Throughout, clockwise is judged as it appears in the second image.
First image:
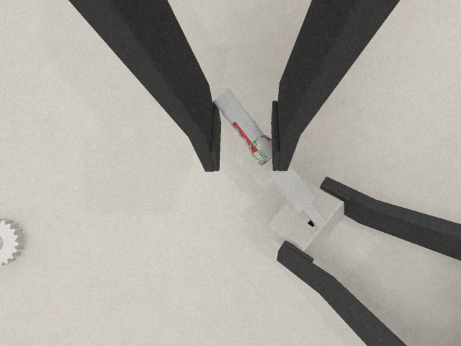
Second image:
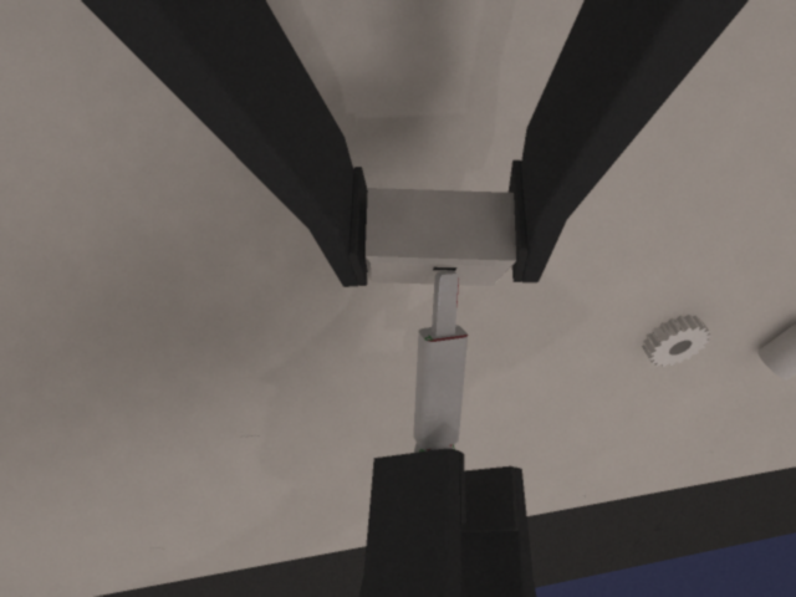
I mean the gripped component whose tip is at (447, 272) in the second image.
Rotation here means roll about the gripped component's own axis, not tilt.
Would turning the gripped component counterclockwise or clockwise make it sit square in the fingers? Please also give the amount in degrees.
counterclockwise, 18 degrees
